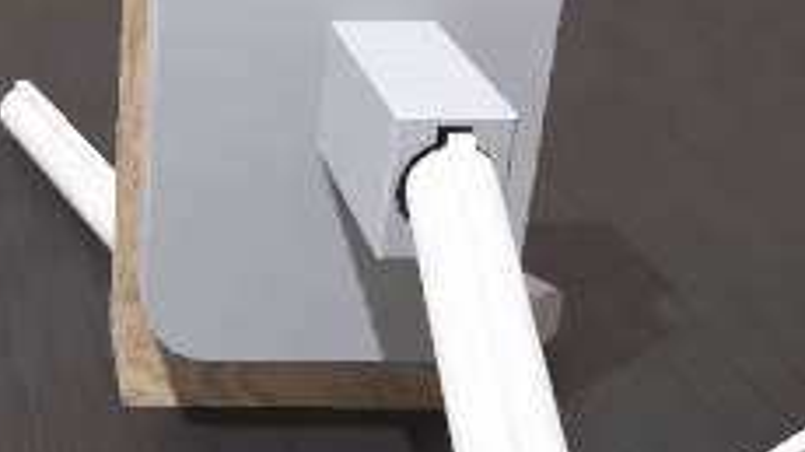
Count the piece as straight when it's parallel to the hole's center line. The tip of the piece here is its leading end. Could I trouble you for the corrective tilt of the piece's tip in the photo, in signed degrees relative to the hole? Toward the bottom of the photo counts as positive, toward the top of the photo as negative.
+15°

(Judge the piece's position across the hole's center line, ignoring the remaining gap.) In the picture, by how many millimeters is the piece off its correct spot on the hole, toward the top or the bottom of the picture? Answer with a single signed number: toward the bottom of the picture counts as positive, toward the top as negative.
-1.0 mm

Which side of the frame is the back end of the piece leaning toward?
Left

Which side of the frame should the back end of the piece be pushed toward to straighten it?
Right

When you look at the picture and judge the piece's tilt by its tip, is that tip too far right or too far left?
The tip is too far right.
